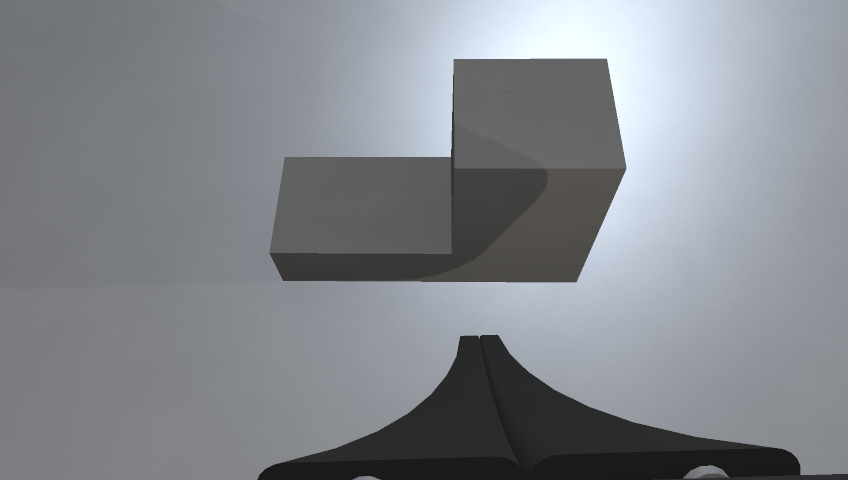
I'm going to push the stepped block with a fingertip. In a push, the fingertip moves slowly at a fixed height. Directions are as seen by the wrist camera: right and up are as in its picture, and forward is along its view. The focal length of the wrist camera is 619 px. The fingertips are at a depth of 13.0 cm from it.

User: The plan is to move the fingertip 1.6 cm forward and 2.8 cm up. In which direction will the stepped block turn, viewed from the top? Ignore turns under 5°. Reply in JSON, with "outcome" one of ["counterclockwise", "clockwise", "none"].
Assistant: {"outcome": "none"}
